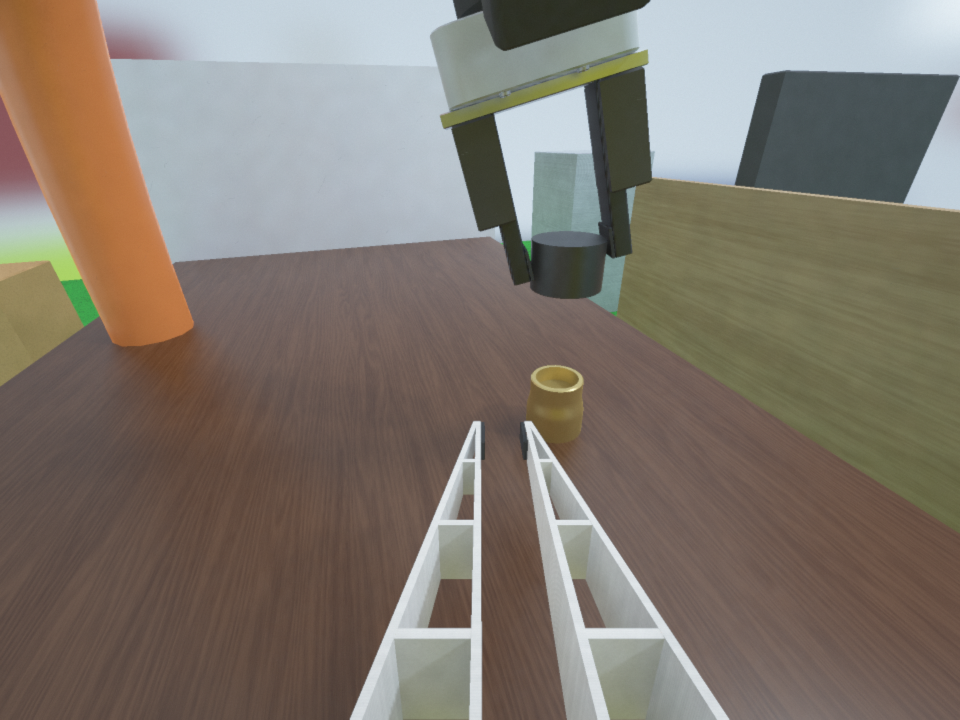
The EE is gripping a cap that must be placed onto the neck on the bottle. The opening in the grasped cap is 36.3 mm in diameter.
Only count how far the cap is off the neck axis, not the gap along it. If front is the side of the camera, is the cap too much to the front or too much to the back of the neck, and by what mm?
Too much to the front, 8 mm.
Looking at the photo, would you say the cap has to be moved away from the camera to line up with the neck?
Yes
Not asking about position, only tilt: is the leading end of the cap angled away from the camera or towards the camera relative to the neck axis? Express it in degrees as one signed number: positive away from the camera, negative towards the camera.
0
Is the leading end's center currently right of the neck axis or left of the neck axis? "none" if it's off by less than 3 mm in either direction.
none
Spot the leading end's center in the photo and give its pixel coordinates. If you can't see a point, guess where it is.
(565, 287)
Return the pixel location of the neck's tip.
(557, 377)
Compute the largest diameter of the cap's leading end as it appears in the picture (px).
71
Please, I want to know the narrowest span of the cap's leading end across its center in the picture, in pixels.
22
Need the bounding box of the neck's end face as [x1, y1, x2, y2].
[532, 365, 582, 390]
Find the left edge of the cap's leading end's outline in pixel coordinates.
(529, 285)
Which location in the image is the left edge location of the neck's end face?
(532, 375)
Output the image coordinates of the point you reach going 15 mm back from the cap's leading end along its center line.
(567, 261)
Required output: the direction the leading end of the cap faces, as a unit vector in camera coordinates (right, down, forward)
[0.02, 0.88, 0.47]
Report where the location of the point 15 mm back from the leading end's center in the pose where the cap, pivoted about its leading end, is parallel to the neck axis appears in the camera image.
(567, 261)
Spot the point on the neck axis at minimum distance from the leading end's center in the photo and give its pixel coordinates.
(564, 283)
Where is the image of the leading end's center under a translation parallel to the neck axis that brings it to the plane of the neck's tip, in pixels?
(557, 383)
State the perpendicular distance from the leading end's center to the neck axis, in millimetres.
8
